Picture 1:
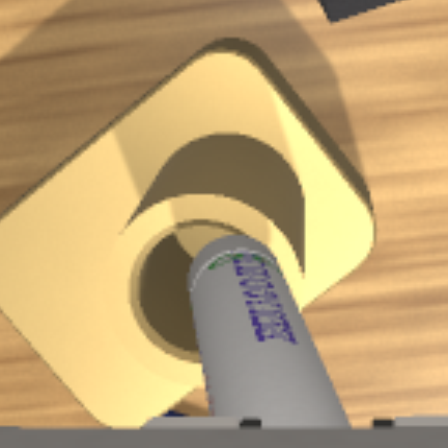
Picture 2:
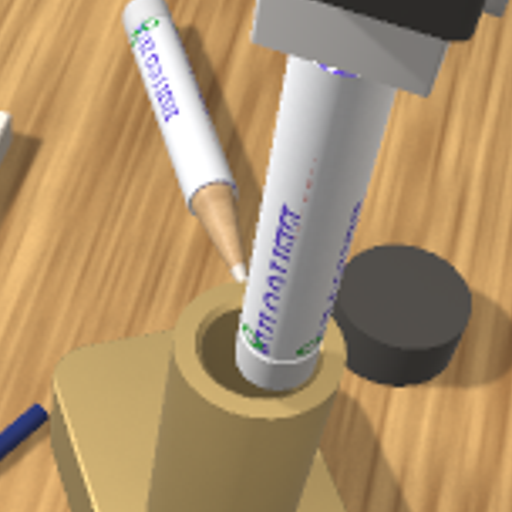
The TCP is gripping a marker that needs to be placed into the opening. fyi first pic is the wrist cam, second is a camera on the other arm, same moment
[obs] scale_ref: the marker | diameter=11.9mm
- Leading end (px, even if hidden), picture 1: (234, 278)
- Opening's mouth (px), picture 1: (202, 292)
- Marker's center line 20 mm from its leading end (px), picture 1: (249, 327)
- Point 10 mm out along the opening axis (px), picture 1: (195, 316)
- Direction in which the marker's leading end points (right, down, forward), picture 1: [-0.13, -0.27, 0.95]
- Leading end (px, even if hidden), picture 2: (274, 357)
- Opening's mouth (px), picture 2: (259, 347)
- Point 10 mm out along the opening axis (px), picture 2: (270, 304)
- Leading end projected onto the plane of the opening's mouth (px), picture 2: (270, 375)
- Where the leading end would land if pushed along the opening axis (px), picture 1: (236, 269)
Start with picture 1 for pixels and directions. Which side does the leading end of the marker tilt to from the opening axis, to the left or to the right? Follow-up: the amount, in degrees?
Left, 8 degrees
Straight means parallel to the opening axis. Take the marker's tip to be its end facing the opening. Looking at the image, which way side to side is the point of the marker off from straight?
Left
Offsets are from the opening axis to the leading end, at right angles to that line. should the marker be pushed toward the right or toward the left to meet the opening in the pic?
toward the left
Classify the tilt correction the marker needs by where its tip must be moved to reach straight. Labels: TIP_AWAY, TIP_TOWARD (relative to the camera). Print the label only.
TIP_TOWARD
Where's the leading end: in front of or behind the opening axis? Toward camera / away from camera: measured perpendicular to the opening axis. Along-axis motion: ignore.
In front
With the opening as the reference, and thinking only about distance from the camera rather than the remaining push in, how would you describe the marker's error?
Closer to the camera than the target
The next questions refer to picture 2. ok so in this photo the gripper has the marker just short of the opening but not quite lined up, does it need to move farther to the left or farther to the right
farther to the left
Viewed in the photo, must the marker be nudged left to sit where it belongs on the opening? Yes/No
Yes
